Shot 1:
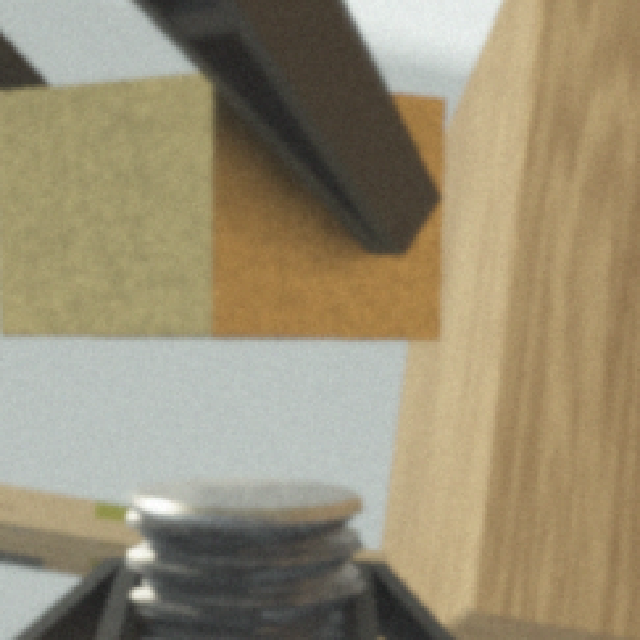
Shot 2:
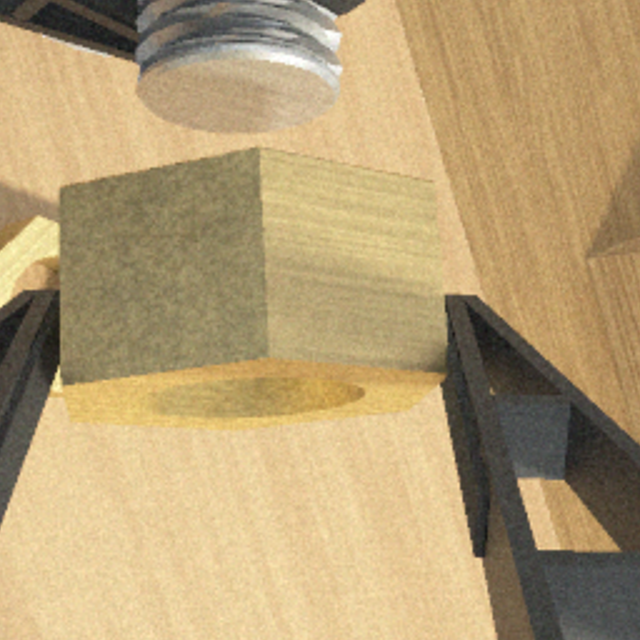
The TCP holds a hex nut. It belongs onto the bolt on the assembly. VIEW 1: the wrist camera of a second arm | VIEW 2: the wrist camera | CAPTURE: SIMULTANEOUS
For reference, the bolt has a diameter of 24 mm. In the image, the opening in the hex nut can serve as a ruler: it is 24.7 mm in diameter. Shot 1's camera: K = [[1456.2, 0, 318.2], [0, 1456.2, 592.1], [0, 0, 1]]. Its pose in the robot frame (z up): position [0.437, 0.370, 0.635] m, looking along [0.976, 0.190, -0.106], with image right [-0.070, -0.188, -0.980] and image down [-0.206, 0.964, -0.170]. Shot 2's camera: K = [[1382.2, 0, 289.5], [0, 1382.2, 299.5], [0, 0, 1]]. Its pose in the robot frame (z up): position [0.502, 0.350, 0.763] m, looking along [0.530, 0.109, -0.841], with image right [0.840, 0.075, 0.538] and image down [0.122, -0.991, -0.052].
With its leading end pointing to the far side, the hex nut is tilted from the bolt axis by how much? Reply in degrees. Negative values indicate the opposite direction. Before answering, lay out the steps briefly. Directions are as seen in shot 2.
If it were straight, the hex nut would be seen about 72° from end-on
It's seen about 73° from end-on
Its rear end leans 73 - 72 = 1° to the far side, so its leading end points to the near side
Answer: -1

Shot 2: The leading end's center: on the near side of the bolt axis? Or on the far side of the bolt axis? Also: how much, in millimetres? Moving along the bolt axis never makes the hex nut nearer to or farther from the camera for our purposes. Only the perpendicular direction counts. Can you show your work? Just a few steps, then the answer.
Shot 2: leading end at (241, 215), bolt at (239, 98)
Shot 1: leading end at (226, 339), bolt at (245, 491)
Let g be the gap along the axis, d the offset away from shot 2's camera, and s the offset to the right in shot 2
s ≈ 0.2 mm
In shot 2 it looks 12.7 mm out along the axis: 0.92 g + 0.39 d = 12.7
In shot 1 it looks -2.0 mm across the axis (right is positive): 0.84 d - 0.54 s = -2.0
Solving: g = 14.8 mm, d = -2.3 mm
Answer: 2.3 mm to the near side

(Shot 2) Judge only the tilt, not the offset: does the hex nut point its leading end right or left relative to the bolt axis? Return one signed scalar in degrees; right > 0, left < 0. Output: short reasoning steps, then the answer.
Leading end at (241, 215)
20 mm back along its center line: (249, 395)
If it were straight, that would be at (243, 395)
The difference has a component of 6.4 px right
At about 9.45 px/mm, that's 6.4 / 9.45 = 0.7 mm
Its rear end leans asin(0.7 / 20) = 2° that way, so its leading end points left
Answer: -2
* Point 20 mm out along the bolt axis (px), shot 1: (247, 282)
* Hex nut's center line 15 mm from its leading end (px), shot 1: (226, 175)
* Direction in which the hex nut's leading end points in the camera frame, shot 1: [-0.01, 0.99, 0.17]
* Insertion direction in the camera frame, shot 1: [-0.02, 0.98, 0.21]
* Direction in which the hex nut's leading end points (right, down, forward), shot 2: [-0.05, -0.97, 0.24]
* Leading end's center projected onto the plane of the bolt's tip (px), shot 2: (240, 90)
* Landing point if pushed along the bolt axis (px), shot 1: (225, 492)

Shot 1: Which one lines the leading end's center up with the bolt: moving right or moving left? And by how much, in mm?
2.0 mm right

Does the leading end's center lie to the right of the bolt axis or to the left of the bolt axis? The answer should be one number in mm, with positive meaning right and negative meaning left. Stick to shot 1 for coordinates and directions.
-2.0
